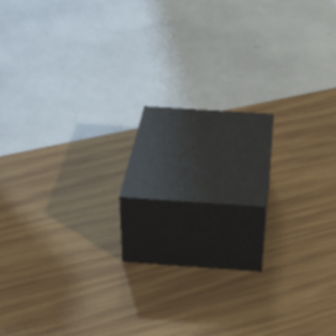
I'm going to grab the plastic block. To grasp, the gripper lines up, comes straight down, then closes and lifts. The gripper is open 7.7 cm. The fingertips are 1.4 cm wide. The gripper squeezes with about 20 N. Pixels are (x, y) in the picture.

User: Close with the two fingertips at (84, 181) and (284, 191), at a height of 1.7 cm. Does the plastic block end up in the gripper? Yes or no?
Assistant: Yes
